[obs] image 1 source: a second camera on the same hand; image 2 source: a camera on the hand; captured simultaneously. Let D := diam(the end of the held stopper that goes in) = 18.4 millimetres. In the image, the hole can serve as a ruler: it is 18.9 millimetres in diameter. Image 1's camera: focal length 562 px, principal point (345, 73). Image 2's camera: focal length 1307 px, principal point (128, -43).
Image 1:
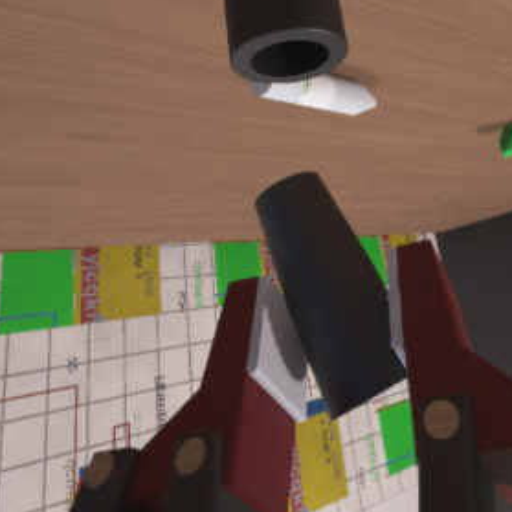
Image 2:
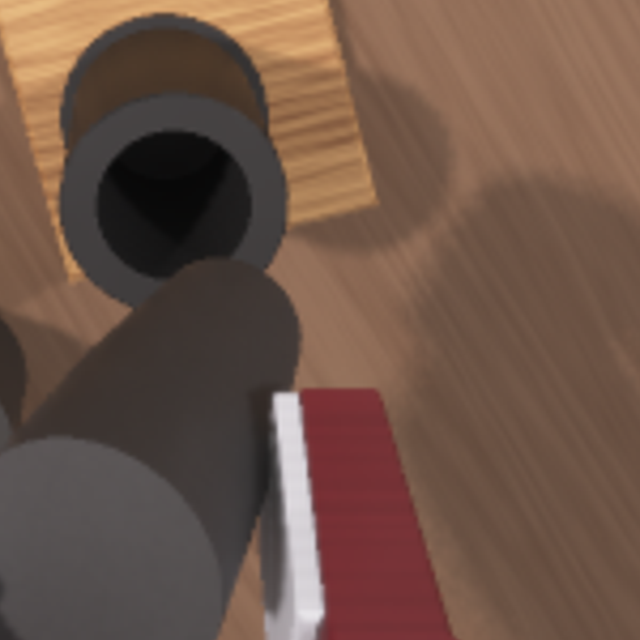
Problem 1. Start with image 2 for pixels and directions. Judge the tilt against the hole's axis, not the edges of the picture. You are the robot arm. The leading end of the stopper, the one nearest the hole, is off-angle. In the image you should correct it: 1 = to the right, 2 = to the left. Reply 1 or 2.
2
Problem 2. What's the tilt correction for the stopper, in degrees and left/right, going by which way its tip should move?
17.7° left
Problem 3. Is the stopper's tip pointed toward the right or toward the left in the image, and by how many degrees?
Toward the right, 17.7°
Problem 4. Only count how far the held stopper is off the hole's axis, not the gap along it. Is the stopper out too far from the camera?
Yes
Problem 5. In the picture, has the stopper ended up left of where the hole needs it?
No
